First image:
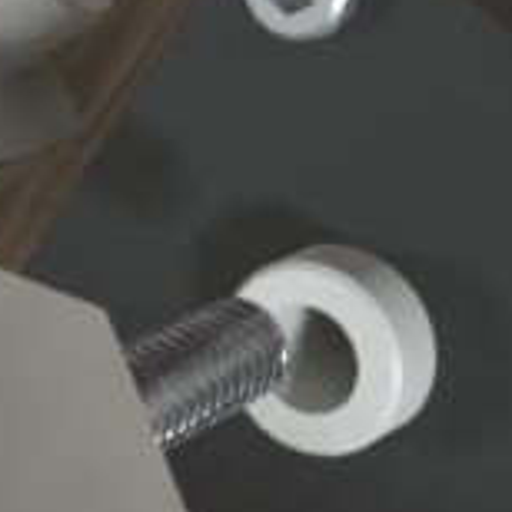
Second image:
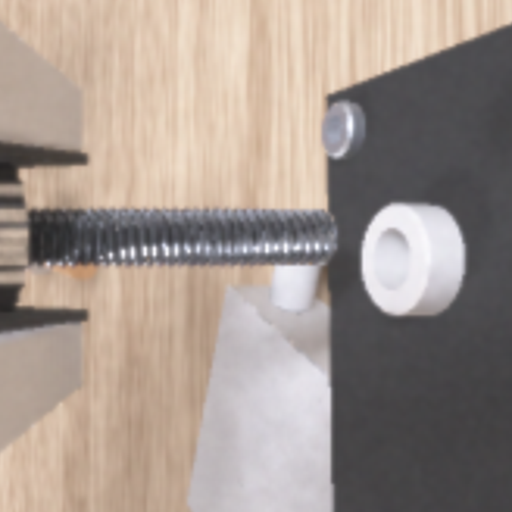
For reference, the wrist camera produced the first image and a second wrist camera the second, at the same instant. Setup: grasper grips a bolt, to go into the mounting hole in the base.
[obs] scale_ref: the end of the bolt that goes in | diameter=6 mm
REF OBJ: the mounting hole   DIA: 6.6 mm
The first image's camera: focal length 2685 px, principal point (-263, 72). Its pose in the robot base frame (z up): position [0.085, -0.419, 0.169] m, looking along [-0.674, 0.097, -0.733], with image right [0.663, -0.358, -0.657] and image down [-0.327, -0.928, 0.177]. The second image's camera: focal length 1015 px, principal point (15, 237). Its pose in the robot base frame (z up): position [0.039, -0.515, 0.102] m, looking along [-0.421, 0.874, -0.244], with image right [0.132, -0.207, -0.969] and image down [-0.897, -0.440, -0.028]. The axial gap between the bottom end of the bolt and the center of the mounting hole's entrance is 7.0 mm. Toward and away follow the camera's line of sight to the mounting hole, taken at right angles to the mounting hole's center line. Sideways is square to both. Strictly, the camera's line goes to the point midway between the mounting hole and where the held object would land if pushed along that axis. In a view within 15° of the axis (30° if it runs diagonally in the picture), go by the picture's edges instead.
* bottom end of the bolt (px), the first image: (243, 346)
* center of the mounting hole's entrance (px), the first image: (306, 360)
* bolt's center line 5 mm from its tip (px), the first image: (194, 371)
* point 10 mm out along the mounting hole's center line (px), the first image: (214, 406)
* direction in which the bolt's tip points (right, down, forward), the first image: [0.67, -0.20, 0.72]
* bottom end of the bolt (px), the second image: (323, 237)
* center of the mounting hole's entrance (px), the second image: (391, 259)
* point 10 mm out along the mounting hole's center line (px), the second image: (305, 256)
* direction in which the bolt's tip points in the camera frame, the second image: [0.97, 0.00, 0.25]
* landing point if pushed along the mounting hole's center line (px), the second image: (382, 239)
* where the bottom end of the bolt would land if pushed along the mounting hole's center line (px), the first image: (307, 315)

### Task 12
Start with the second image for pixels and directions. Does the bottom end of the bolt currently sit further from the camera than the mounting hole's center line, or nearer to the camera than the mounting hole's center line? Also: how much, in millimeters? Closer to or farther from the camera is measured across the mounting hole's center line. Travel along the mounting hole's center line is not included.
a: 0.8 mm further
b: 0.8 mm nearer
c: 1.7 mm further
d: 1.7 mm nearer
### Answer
c

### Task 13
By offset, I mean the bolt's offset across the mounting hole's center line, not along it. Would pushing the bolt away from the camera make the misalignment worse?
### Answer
Yes

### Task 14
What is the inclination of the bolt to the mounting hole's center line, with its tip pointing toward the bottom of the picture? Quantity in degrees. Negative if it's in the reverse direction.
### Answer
-2

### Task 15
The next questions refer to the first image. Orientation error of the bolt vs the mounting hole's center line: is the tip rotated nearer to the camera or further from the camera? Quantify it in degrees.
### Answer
1° nearer
